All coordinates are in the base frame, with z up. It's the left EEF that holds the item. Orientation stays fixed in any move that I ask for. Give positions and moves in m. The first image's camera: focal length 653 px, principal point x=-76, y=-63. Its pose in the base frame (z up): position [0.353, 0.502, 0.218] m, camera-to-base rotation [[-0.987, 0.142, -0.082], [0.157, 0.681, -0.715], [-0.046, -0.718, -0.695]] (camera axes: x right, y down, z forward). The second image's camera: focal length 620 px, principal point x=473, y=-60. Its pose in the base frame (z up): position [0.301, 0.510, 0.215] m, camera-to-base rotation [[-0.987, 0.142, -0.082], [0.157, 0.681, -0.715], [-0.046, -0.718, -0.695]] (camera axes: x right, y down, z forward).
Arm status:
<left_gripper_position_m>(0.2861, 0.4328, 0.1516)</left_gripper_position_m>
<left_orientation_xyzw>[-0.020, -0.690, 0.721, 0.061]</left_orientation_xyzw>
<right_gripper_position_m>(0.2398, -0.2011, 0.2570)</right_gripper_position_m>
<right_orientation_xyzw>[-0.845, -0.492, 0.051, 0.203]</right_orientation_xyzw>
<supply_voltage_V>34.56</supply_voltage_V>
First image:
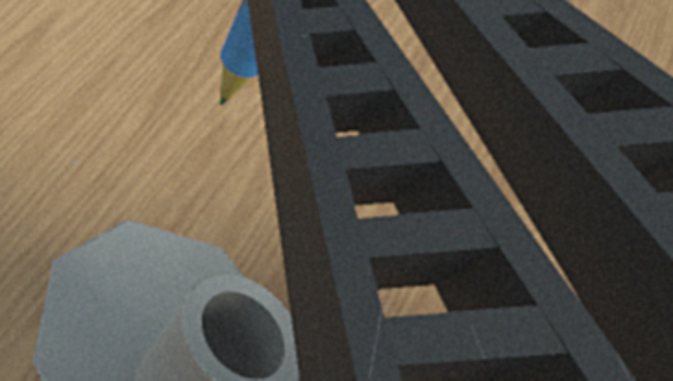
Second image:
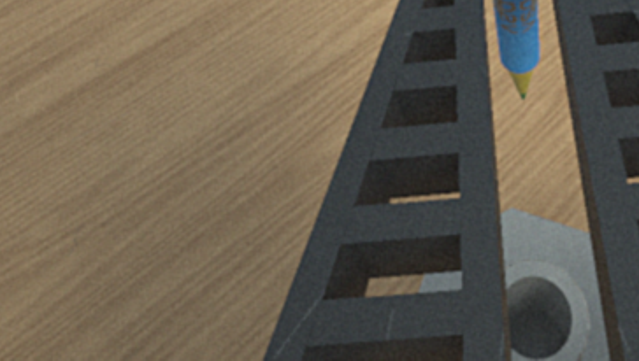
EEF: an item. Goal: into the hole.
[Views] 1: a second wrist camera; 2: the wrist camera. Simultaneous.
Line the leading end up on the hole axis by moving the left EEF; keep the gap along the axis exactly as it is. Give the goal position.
(0.2909, 0.4684, 0.1516)
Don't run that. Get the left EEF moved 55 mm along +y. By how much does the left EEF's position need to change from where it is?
(0.0000, 0.0550, 0.0000)
